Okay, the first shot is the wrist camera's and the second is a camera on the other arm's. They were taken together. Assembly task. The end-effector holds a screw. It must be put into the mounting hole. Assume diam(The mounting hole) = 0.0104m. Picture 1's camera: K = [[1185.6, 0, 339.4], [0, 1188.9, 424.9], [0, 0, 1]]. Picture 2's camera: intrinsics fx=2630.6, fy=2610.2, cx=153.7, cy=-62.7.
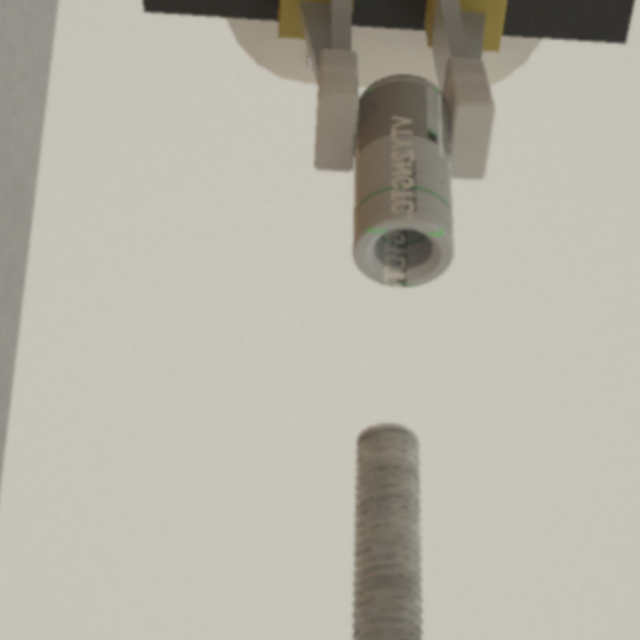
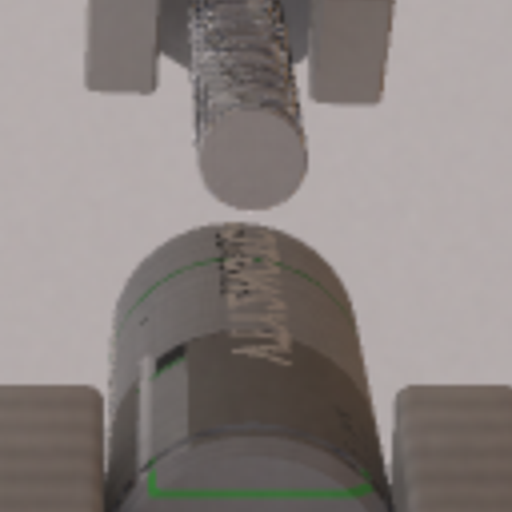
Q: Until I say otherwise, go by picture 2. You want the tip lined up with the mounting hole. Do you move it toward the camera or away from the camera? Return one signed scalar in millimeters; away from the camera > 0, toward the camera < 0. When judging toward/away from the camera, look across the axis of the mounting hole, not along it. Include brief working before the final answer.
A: Picture 2: tip at x=252, y=160, mounting hole at x=233, y=336
Picture 1: tip at x=387, y=439, mounting hole at x=403, y=255
Let g be the gap along the axis, d the offset away from picture 2's camera, and s the offset to the right in picture 2
s ≈ 2.8 mm
In picture 2 it looks 14.9 mm out along the axis: 0.38 g - 0.93 d + 0.02 s = 14.9
In picture 1 it looks 28.1 mm out along the axis: 0.73 g + 0.66 d - 0.14 s = 28.1
Solving: g = 39.0 mm, d = 0.0 mm
Answer: 0.0

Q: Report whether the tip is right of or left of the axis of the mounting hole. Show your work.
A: Tip at x=252, y=160, mounting hole at x=233, y=336
Gap along the axis ≈ 39.0 mm
Pushed straight in, it lands at x=271, y=329
Its miss has a component of 38.5 px right
Scale that way ≈ 13.93 px/mm
Offset = 38.5 / 13.93 = 2.8 mm
Answer: right
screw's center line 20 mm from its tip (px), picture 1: x=387, y=554
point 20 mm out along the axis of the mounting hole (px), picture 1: x=404, y=346
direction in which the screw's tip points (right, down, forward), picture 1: [0.02, -0.82, 0.57]
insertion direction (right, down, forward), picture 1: [0.02, -0.82, 0.57]
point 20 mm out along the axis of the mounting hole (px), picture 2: x=226, y=241
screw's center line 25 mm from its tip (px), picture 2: x=242, y=78
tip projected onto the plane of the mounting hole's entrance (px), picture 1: x=388, y=252

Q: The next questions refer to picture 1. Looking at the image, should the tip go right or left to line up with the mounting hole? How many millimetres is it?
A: 2.7 mm right

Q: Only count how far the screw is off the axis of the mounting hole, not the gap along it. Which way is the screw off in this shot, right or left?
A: It's off to the left.

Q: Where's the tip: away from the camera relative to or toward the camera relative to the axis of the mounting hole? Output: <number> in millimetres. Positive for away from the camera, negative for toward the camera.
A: -0.8
